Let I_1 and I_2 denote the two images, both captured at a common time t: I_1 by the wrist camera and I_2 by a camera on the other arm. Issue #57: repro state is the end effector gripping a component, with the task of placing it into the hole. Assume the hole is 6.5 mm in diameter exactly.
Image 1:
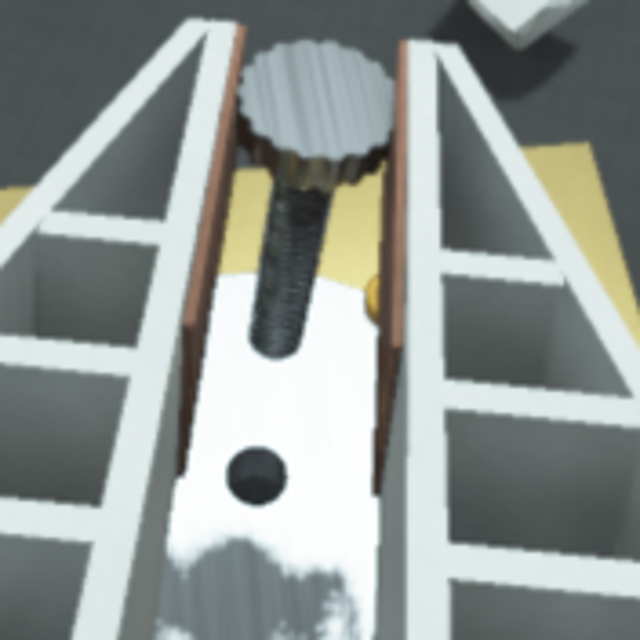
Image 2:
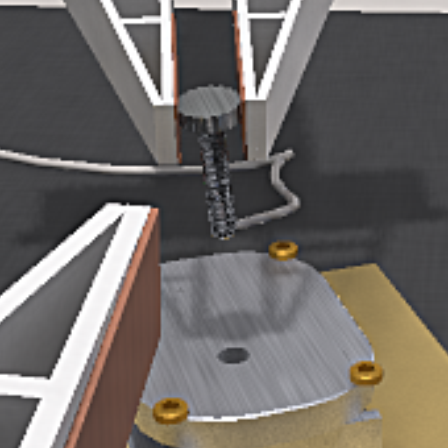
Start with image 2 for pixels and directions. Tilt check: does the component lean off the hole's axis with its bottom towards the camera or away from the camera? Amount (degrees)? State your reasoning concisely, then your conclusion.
If it were straight, the component would be seen about 65° from end-on
It's seen about 56° from end-on
Its rear end leans 65 - 56 = 9° towards the camera, so its bottom points away from the camera
Answer: away, 9°
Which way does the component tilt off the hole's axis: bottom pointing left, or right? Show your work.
Bottom at (224,232)
20 mm back along its center line: (213,142)
If it were straight, that would be at (219,135)
The difference has a component of 6.3 px left
At about 5.44 px/mm, that's 6.3 / 5.44 = 1.2 mm
Its rear end leans asin(1.2 / 20) = 3° that way, so its bottom points right
Answer: right
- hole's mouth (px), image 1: (256,475)
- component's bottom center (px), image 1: (274,338)
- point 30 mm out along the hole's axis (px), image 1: (267,323)
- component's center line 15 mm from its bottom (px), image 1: (296,221)
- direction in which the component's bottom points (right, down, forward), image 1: [-0.13, 0.75, 0.65]
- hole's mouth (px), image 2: (233,355)
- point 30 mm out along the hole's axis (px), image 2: (227,219)
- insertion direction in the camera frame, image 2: [0.00, 0.92, 0.40]
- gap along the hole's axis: 27.4 mm
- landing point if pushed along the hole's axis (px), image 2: (230,355)
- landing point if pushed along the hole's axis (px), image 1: (263,476)
